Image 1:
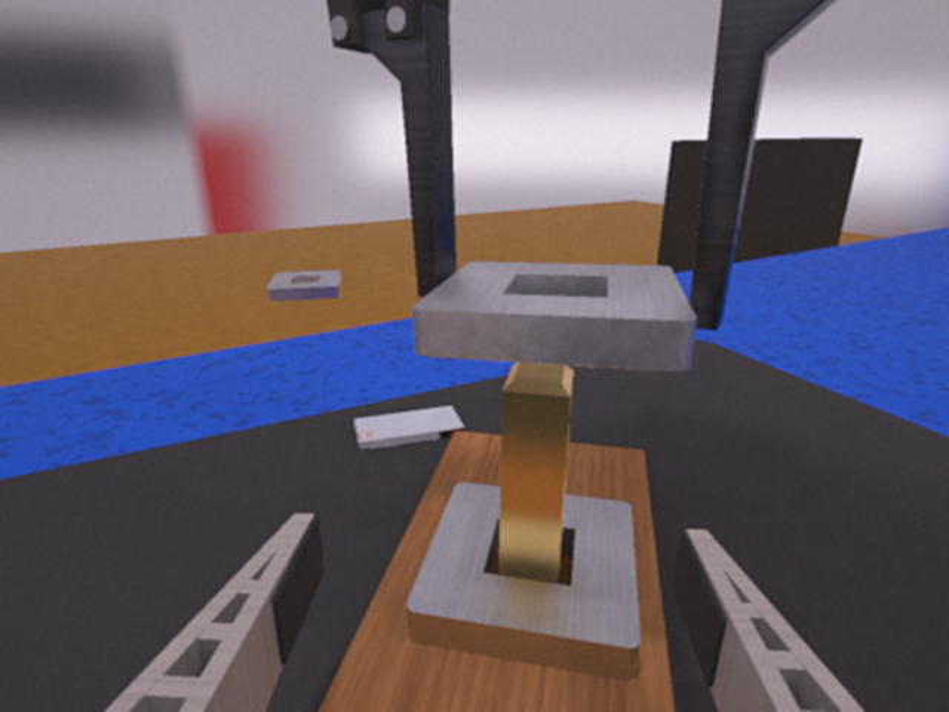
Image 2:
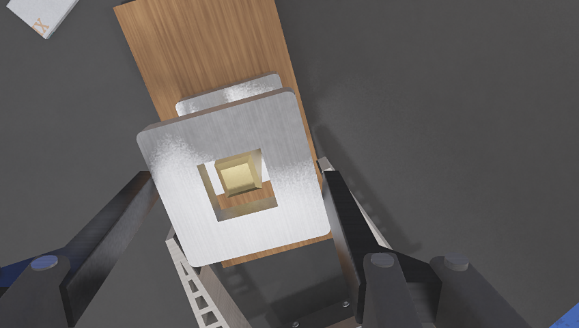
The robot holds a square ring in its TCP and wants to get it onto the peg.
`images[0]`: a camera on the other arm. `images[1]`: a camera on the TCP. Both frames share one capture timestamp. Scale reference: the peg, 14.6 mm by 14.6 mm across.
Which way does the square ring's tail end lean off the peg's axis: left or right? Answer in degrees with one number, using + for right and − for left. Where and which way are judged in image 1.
-1
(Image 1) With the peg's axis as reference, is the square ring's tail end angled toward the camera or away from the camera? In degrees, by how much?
Away, 2°
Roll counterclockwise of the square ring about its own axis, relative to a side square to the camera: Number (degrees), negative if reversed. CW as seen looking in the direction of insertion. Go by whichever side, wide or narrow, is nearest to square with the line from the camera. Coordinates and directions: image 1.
-4
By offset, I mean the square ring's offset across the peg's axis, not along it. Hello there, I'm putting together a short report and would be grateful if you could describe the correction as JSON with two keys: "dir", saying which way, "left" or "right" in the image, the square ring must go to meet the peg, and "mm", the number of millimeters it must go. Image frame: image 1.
{"dir": "left", "mm": 3.3}
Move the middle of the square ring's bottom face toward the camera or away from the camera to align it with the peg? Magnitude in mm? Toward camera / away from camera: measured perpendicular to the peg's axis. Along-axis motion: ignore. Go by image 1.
Toward, 4.6 mm
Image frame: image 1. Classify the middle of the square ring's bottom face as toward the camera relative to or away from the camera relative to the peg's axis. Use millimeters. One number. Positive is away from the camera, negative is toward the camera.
4.6
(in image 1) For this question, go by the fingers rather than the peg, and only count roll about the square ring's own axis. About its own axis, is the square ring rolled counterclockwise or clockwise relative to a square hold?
Counterclockwise
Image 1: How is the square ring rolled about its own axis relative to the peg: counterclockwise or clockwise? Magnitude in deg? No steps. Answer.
Clockwise, 1°
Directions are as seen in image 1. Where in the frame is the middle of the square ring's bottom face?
(556, 325)
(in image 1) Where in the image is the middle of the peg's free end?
(539, 372)
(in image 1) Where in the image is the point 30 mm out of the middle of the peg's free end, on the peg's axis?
(546, 238)
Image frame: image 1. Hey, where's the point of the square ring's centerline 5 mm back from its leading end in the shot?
(557, 304)
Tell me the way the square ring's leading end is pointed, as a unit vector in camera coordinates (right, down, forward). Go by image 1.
[0.02, 0.94, 0.33]
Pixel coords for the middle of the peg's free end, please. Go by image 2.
(238, 179)
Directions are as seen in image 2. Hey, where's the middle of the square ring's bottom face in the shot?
(240, 175)
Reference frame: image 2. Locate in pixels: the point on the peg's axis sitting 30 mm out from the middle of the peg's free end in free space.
(233, 218)
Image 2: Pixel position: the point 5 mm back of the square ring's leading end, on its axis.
(239, 181)
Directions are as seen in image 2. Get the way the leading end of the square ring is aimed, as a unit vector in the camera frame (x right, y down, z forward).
[-0.03, -0.35, 0.94]
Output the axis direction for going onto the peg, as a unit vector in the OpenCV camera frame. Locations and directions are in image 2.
[-0.07, -0.38, 0.92]
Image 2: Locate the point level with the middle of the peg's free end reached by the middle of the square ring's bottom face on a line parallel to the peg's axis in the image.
(241, 165)
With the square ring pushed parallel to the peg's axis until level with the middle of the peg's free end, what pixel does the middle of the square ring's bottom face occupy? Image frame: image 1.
(554, 365)
